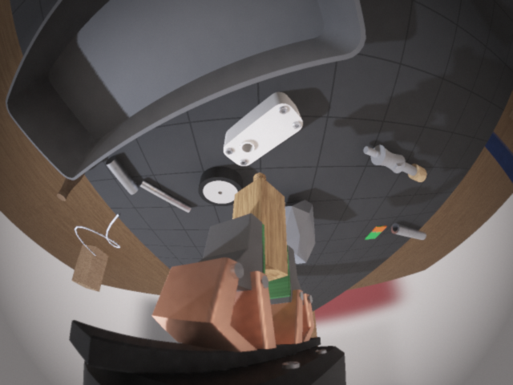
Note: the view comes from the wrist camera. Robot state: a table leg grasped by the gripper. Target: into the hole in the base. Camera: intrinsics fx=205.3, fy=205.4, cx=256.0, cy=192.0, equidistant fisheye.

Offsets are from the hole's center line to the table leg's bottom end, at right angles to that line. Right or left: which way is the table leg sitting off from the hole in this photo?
right

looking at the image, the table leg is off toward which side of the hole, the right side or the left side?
the right side

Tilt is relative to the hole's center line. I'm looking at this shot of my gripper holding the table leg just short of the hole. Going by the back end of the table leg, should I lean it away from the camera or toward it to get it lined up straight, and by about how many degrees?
Away from the camera, 4°

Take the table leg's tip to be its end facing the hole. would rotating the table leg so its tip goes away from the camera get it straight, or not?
no

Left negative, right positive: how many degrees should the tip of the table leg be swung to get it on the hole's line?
-3°

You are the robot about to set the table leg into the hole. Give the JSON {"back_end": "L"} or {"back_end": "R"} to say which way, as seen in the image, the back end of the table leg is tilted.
{"back_end": "L"}

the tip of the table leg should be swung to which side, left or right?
left
